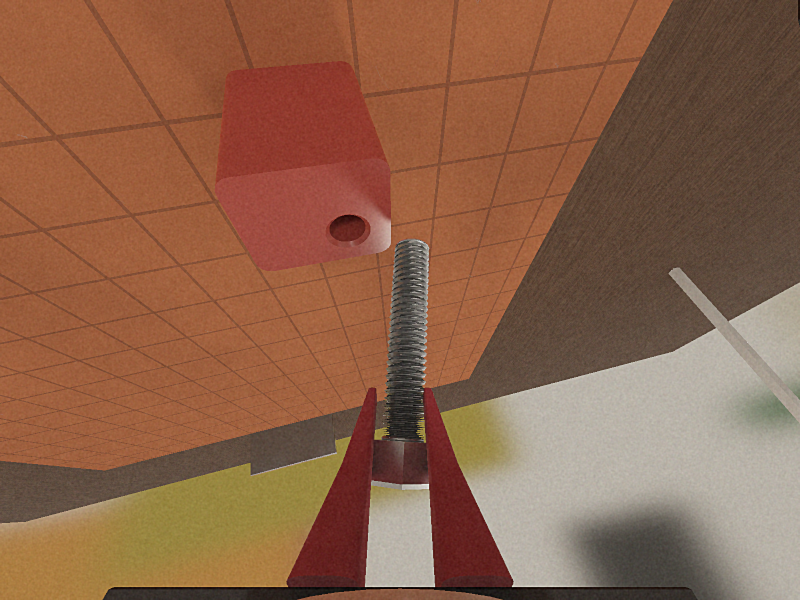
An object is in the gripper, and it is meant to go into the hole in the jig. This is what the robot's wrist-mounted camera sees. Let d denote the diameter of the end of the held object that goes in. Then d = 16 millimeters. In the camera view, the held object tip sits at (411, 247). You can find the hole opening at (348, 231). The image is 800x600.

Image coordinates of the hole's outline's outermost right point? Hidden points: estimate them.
(365, 226)

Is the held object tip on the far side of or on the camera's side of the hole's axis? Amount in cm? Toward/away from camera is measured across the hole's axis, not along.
0.79 cm to the far side

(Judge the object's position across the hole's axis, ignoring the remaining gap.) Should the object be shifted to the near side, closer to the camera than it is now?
Yes

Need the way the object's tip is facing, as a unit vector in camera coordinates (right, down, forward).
[0.06, -0.92, 0.40]

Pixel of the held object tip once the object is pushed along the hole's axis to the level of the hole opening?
(405, 228)

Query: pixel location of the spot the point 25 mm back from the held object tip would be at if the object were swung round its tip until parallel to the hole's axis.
(427, 291)

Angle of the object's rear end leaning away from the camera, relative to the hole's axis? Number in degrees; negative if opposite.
7

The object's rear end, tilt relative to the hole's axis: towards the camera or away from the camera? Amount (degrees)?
7° away

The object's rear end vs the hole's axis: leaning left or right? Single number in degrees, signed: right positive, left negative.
-18

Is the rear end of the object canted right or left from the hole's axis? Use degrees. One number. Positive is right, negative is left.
-18

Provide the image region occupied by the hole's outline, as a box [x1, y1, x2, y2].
[329, 217, 366, 244]

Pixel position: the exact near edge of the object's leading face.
(410, 238)

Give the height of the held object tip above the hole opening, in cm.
1.25
